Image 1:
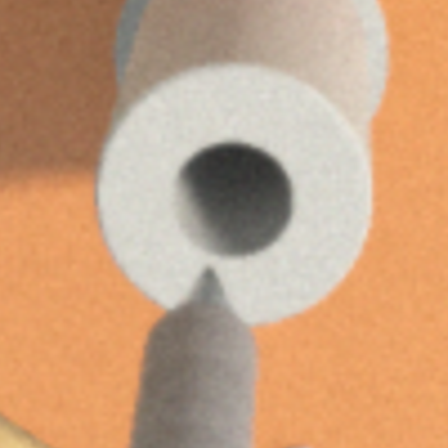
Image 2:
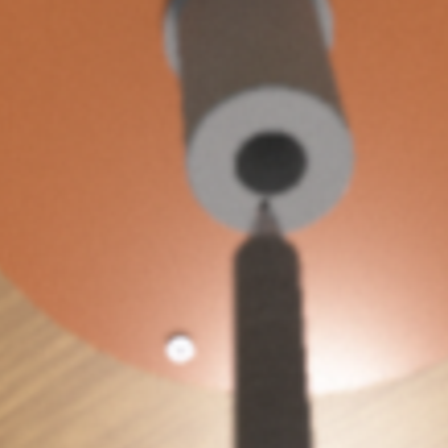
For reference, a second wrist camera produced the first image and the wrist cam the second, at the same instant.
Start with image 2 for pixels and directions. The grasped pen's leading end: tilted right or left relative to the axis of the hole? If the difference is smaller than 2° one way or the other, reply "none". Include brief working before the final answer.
Leading end at [264, 201]
30 mm back along its center line: [269, 338]
If it were straight, that would be at [286, 336]
The difference has a component of 16.8 px left
At about 8.98 px/mm, that's 16.8 / 8.98 = 1.9 mm
Its rear end leans asin(1.9 / 30) = 4° that way, so its leading end points right
Answer: Right
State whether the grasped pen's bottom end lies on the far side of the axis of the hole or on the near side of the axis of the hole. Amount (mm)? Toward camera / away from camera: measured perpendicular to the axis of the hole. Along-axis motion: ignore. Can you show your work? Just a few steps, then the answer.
Image 2: leading end at [264, 201], hole at [270, 163]
Image 1: leading end at [209, 271], hole at [232, 200]
Let g be the gap along the axis, d the offset away from image 2's camera, and s the offset to the right in image 2
s ≈ -1.6 mm
In image 2 it looks 4.5 mm out along the axis: 0.48 g + 0.88 d + 0.01 s = 4.5
In image 1 it looks -1.0 mm across the axis (right is positive): 0.98 d - 0.21 s = -1.0
Solving: g = 11.9 mm, d = -1.4 mm
Answer: Near side, 1.4 mm
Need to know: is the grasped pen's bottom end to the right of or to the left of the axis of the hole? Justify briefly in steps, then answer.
Leading end at [264, 201], hole at [270, 163]
Gap along the axis ≈ 12.0 mm
Pushed straight in, it lands at [257, 156]
Its miss has a component of 12.0 px left
Scale that way ≈ 7.46 px/mm
Offset = 12.0 / 7.46 = 1.6 mm
Answer: Left
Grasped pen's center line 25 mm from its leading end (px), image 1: [193, 422]
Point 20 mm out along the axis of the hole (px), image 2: [284, 241]
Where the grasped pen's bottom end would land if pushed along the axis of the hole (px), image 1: [217, 219]
